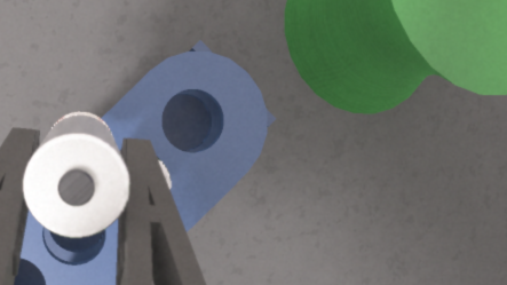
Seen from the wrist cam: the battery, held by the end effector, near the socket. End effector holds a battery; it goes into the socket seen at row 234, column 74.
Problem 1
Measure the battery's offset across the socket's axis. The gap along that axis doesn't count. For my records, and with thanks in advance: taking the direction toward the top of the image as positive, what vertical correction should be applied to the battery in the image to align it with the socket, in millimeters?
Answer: -23.1 mm
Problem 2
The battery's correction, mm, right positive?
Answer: -2.3 mm
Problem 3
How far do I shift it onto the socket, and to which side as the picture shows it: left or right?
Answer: 2.3 mm to the left
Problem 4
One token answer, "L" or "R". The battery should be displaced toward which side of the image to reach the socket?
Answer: L
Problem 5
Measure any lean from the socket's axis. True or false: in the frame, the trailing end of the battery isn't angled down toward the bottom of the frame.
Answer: False
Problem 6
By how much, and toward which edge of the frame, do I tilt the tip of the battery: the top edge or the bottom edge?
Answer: 6° toward the bottom edge
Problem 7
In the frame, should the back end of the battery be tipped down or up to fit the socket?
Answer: up
